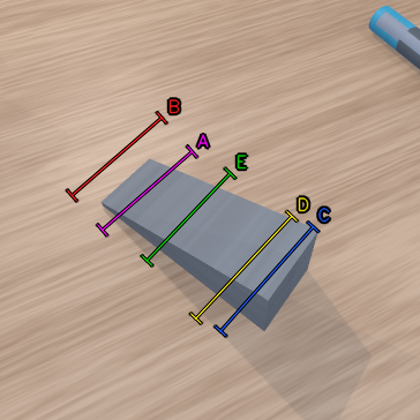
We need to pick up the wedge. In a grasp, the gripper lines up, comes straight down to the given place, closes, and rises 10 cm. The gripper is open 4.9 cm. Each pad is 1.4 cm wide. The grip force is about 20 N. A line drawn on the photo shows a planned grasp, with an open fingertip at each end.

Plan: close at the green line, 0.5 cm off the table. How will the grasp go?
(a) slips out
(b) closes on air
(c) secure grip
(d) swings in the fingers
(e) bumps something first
c
